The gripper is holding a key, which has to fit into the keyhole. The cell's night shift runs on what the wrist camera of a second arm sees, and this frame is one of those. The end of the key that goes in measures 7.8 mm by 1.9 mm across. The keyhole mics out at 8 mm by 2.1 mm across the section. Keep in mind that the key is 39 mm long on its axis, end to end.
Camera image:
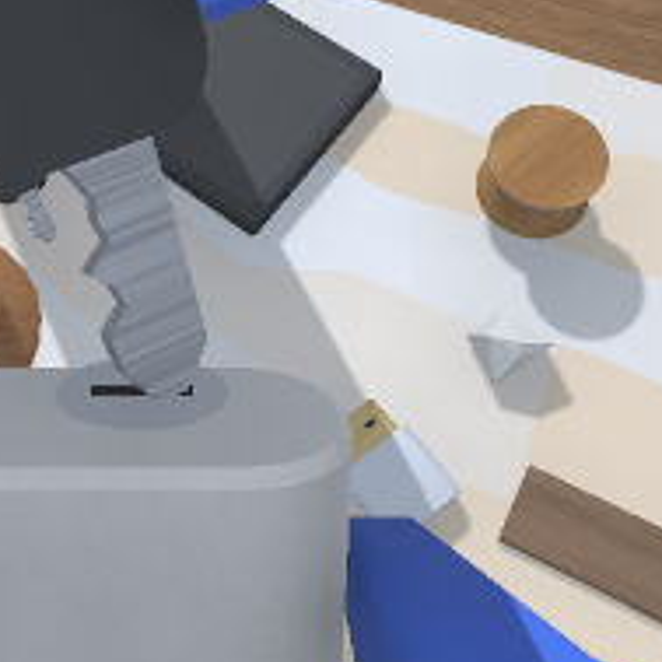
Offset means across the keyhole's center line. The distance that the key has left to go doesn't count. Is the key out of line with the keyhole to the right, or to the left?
right
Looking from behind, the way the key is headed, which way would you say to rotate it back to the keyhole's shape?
Clockwise.
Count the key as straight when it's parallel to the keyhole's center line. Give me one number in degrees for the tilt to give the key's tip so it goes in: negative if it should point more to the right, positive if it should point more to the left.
+15°
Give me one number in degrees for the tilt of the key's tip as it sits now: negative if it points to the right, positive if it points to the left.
-15°
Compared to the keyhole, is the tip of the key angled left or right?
Right.
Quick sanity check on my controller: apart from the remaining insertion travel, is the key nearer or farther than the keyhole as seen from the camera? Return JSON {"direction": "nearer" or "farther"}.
{"direction": "nearer"}
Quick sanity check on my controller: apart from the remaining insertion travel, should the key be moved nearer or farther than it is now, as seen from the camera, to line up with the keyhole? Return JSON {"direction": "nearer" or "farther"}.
{"direction": "farther"}
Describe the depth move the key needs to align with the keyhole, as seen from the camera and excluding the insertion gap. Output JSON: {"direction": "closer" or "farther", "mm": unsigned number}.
{"direction": "farther", "mm": 5}
